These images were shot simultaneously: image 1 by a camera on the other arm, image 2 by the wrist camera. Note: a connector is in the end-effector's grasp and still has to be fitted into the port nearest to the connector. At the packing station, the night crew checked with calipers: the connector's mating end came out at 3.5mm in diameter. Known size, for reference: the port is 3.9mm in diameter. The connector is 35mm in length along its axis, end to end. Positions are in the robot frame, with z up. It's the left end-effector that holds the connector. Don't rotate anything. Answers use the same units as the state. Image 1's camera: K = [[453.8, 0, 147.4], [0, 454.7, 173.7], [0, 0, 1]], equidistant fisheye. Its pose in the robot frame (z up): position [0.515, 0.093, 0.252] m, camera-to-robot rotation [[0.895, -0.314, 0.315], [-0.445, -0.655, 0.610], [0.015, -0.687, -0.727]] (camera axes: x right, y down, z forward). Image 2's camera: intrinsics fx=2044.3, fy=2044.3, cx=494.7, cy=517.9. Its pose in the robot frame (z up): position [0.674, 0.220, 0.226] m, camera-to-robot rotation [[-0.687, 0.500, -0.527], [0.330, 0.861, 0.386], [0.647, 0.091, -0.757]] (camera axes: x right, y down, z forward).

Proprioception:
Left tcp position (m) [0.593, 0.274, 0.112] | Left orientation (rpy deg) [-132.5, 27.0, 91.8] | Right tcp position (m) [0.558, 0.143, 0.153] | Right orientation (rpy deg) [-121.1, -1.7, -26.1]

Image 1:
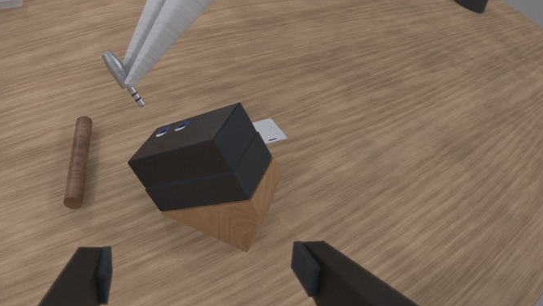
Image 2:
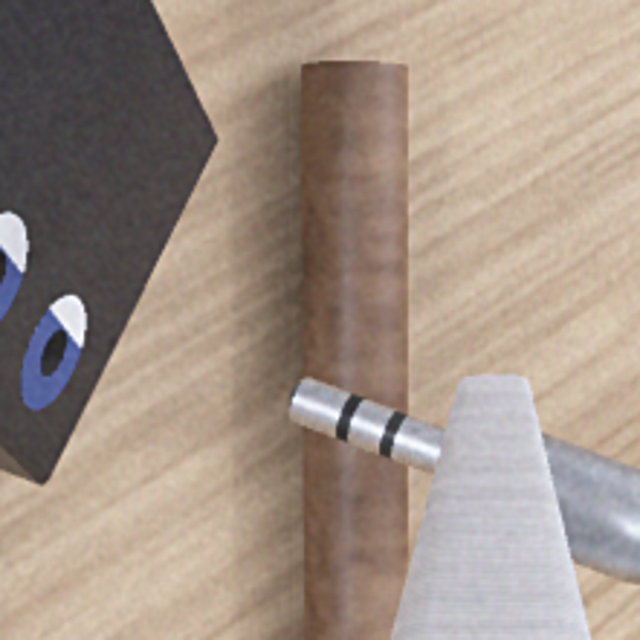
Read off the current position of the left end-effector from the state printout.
[0.593, 0.274, 0.112]
